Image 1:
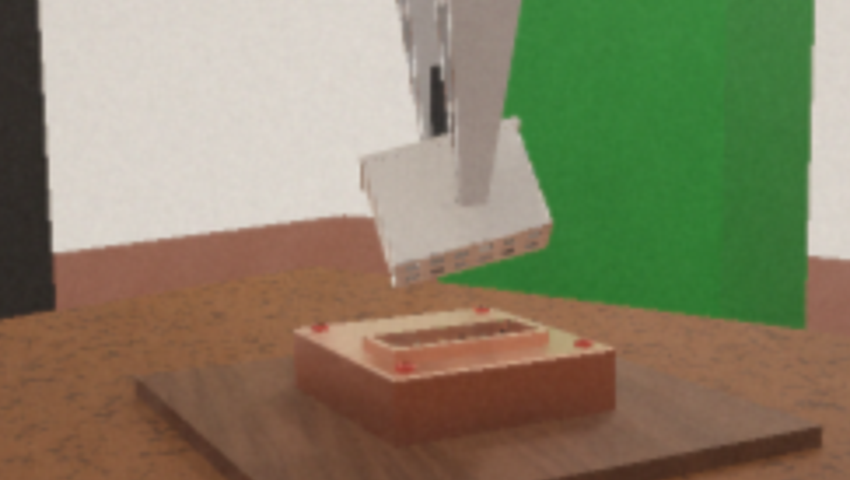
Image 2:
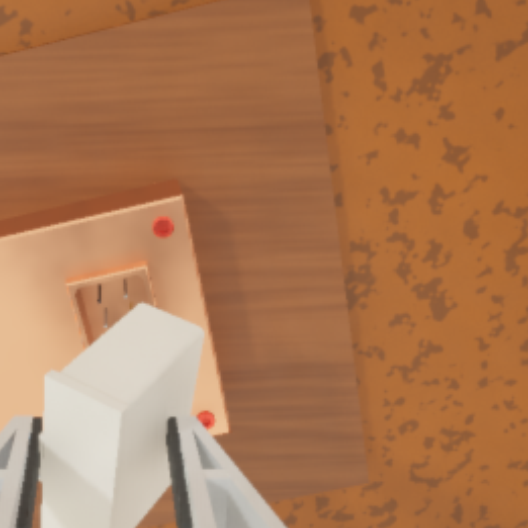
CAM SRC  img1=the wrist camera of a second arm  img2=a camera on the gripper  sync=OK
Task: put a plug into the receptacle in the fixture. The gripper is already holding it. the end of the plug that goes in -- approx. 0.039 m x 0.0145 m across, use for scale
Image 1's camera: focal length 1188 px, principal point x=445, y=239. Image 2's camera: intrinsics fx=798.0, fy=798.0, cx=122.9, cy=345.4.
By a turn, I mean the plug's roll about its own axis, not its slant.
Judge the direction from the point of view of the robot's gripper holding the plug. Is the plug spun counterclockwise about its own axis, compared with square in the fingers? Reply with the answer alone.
No

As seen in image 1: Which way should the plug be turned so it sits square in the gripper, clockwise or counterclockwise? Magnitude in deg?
Clockwise, 4 degrees

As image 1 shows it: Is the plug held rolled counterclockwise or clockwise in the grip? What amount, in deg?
Counterclockwise, 4 degrees

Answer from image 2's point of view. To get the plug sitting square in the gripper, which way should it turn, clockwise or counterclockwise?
Counterclockwise

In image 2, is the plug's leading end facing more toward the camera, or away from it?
Away
